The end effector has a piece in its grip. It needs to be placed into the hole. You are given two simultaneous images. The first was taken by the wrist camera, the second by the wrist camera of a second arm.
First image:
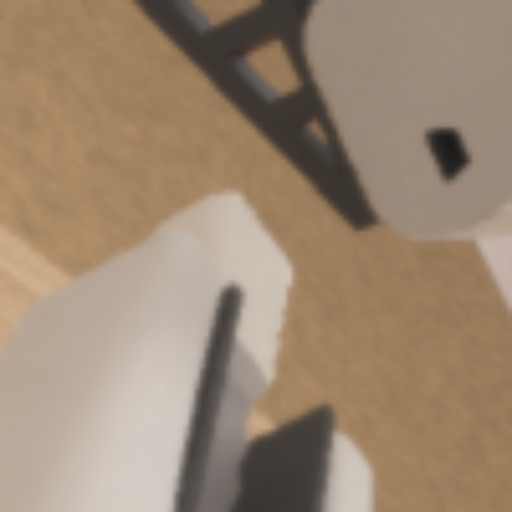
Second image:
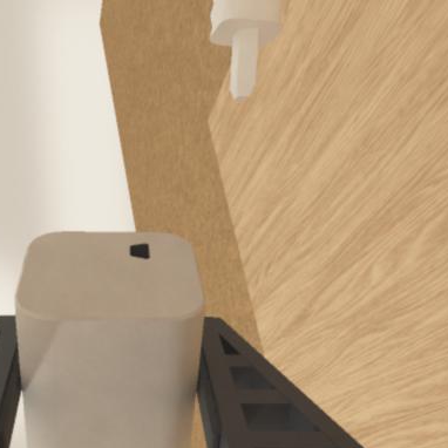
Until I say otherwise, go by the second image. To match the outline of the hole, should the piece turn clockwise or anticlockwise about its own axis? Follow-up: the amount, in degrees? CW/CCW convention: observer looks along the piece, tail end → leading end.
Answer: 6° clockwise
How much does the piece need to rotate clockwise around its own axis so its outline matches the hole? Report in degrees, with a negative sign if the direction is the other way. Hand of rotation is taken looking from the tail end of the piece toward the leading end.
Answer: +6
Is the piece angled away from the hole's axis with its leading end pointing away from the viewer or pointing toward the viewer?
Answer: toward
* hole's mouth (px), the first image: x=449, y=151
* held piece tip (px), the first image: x=235, y=204
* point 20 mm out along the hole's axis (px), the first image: x=398, y=143
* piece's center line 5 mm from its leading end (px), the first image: x=227, y=233
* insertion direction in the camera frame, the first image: [0.21, 0.11, 0.97]
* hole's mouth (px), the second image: x=139, y=250
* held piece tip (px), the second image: x=241, y=98
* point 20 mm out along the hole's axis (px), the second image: x=143, y=132
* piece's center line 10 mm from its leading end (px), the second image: x=245, y=28
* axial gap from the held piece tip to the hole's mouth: 25.3 mm
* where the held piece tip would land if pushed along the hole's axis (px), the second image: x=223, y=253
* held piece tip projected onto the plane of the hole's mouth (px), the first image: x=320, y=206
